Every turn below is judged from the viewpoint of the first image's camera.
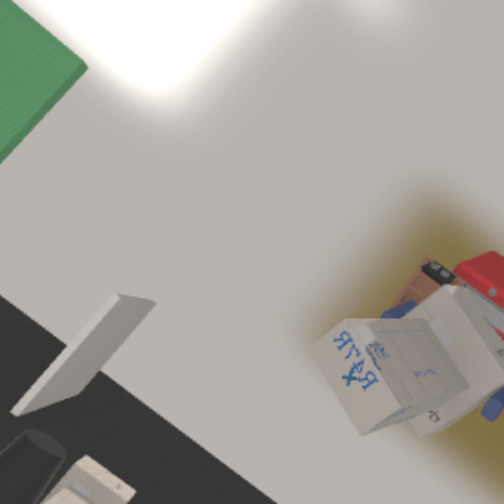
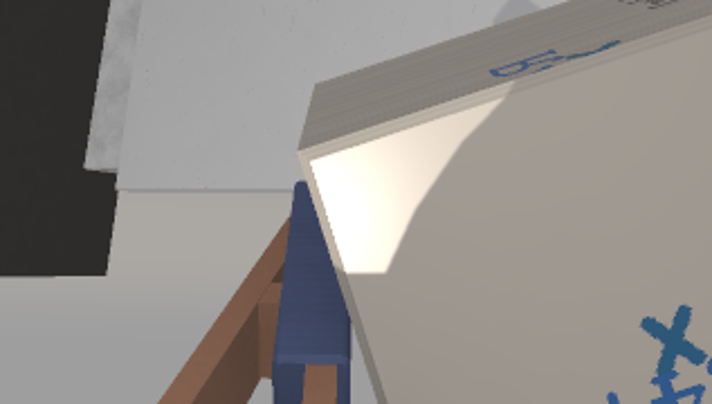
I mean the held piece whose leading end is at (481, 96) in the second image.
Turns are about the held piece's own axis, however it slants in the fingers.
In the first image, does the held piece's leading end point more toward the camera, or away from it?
toward
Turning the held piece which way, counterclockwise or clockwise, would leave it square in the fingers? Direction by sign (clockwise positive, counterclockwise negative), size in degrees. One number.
-19
